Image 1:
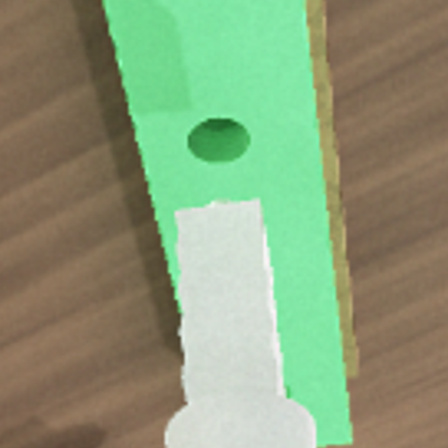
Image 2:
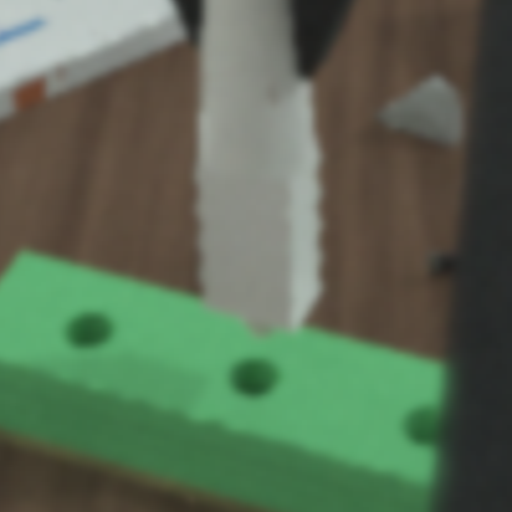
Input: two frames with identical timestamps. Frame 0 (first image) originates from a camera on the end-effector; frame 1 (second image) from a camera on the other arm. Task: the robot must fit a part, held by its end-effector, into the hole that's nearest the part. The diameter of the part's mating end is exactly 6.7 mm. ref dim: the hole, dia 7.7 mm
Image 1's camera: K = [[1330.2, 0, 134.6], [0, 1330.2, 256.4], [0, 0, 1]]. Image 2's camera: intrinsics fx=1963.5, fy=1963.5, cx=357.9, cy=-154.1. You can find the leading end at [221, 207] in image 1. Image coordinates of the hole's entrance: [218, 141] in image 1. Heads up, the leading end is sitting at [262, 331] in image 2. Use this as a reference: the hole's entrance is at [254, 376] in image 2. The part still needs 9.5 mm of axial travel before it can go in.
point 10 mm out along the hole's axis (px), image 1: [221, 200]
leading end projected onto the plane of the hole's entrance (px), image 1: [219, 151]
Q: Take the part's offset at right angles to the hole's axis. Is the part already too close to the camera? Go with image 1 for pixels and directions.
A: No
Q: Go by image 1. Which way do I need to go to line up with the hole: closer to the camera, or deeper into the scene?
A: Closer to the camera.
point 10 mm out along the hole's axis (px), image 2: [251, 325]
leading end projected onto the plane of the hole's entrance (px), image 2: [264, 380]
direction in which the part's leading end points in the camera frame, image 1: [-0.01, -0.75, 0.66]
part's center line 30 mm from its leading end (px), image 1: [238, 419]
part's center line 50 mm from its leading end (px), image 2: [254, 36]
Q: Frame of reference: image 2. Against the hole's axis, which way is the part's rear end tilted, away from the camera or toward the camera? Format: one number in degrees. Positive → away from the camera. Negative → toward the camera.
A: 1
